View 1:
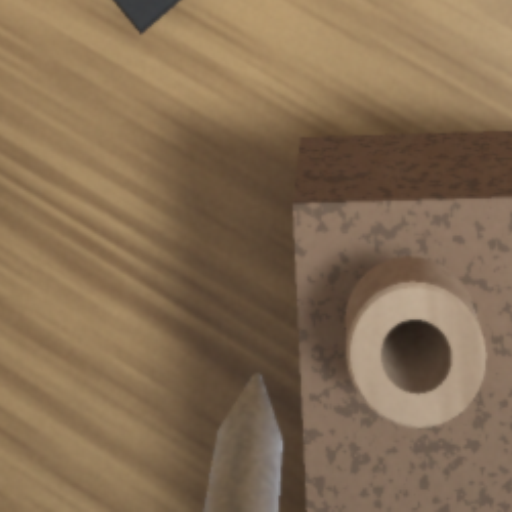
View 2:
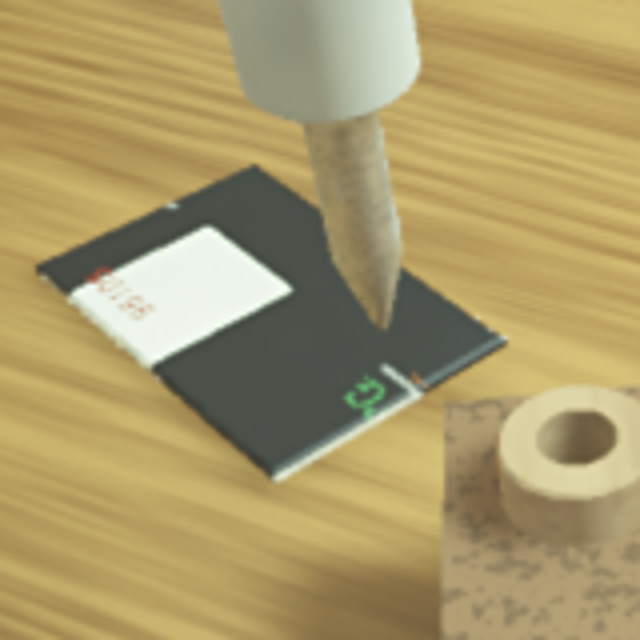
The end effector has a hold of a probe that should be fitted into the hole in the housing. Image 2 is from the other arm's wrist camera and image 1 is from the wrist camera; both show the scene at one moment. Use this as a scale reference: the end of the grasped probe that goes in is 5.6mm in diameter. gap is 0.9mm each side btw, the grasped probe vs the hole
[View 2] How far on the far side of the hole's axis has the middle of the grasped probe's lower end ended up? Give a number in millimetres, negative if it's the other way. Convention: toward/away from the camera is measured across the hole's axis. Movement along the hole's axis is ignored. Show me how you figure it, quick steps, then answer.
View 2: leading end at [382, 327], hole at [577, 437]
View 1: leading end at [257, 377], hole at [416, 356]
Let g be the gap along the axis, d the offset away from view 2's camera, and s the offset to the right in view 2
s ≈ -15.2 mm
In view 2 it looks 10.8 mm out along the axis: 0.73 g + 0.68 d + 0.05 s = 10.8
In view 1 it looks -0.1 mm out along the axis: 0.47 g - 0.88 d + 0.03 s = -0.1
Solving: g = 10.8 mm, d = 5.4 mm
Answer: 5.4
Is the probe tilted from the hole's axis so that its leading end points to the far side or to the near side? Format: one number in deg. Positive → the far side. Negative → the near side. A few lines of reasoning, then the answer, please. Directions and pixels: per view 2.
If it were straight, the probe would be seen about 52° from end-on
It's seen about 47° from end-on
Its rear end leans 52 - 47 = 5° to the near side, so its leading end points to the far side
Answer: 5
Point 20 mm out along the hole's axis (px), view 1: [438, 491]
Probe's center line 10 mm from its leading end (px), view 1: [247, 457]
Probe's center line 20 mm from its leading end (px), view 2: [343, 136]
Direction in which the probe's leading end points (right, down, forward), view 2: [-0.01, 0.69, 0.73]
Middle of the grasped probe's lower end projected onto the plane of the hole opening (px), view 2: [400, 420]
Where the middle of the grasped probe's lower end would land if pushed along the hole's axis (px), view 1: [265, 317]
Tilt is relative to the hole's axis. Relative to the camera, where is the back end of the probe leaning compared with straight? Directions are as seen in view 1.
Away from the camera
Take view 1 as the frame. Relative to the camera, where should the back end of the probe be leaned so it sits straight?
Toward the camera
